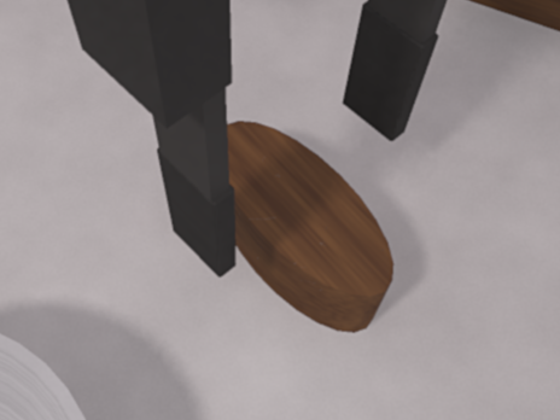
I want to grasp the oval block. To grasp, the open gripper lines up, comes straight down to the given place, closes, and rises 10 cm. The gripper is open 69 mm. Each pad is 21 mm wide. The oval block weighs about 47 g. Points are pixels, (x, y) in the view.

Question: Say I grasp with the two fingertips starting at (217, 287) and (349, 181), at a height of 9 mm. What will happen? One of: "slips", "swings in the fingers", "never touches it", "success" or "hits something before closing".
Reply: success
